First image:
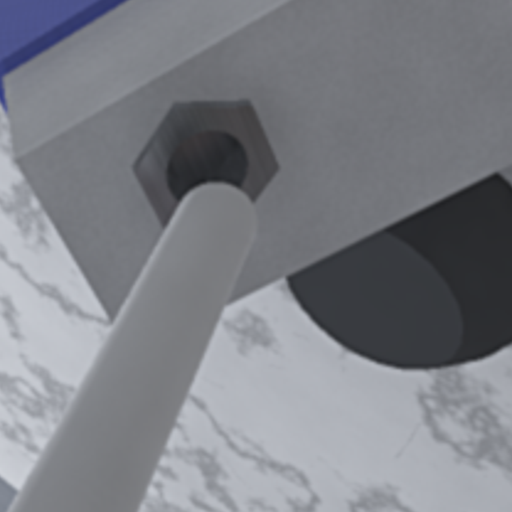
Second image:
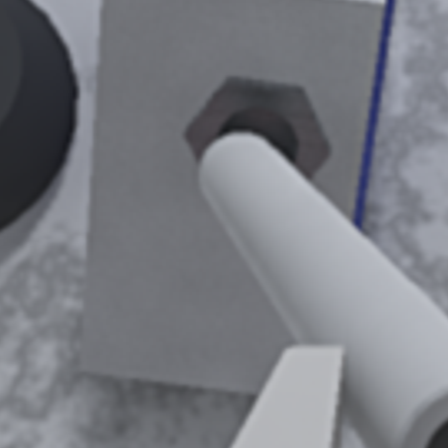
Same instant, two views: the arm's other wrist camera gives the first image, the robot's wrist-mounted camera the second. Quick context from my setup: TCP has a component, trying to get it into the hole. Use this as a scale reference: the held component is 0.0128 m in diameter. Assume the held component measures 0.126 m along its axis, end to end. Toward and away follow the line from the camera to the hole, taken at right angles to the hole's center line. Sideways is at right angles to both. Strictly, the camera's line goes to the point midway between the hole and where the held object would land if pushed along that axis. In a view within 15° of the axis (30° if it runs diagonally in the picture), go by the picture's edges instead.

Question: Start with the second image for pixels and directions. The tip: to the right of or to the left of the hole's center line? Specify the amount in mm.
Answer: Left, 1.5 mm

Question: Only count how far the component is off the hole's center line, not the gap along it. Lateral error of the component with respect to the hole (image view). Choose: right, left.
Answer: Left
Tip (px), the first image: (216, 222)
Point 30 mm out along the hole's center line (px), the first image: (245, 258)

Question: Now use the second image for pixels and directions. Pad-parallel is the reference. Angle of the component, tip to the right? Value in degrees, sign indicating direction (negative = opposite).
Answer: -15

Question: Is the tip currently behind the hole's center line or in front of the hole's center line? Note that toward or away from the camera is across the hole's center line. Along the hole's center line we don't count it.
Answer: In front

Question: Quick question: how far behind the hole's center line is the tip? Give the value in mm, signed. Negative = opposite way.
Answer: -1.7
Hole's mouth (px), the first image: (207, 170)
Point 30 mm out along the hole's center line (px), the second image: (235, 235)
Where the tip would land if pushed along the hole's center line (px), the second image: (250, 134)
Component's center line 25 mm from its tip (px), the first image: (181, 294)
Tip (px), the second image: (240, 174)
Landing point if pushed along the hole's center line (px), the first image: (199, 182)

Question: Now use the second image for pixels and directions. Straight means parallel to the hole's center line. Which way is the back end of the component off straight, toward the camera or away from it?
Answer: Toward the camera, by 20°.

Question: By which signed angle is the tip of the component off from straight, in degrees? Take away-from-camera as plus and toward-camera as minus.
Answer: +20°
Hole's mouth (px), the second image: (257, 145)
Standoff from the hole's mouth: 14.4 mm
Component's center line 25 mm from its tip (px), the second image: (265, 205)
